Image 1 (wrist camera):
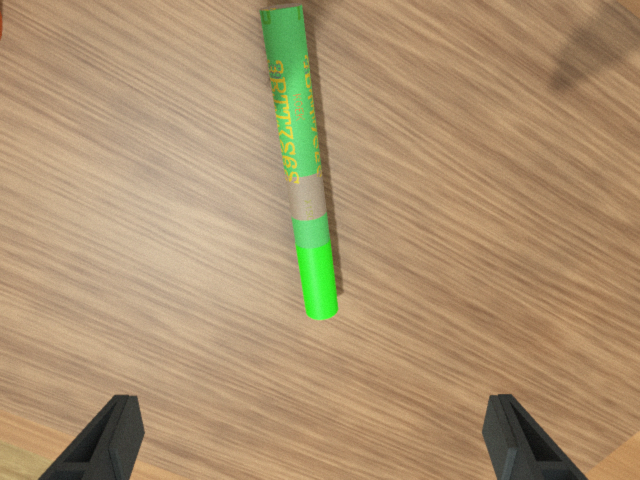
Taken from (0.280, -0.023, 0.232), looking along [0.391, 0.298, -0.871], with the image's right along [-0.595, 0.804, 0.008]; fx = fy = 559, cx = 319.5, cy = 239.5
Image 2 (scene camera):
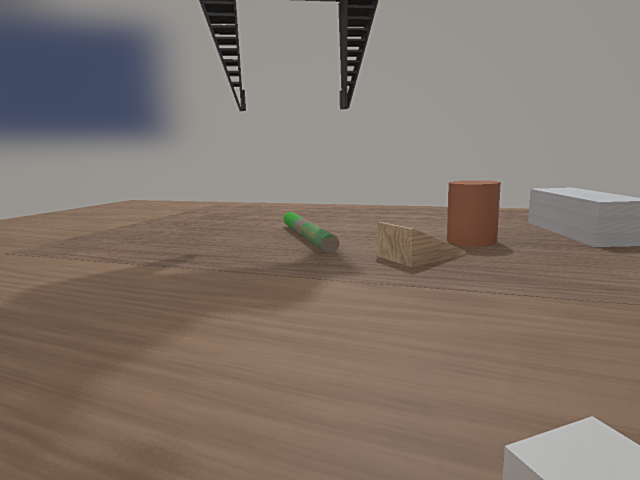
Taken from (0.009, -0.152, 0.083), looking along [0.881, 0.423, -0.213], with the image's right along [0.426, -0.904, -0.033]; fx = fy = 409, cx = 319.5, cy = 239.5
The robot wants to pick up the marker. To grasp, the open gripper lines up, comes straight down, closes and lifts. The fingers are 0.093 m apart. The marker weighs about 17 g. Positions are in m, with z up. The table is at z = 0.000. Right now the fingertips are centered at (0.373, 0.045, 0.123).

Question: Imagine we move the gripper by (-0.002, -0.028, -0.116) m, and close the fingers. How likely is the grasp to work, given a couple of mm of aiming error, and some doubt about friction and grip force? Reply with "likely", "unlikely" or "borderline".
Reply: likely
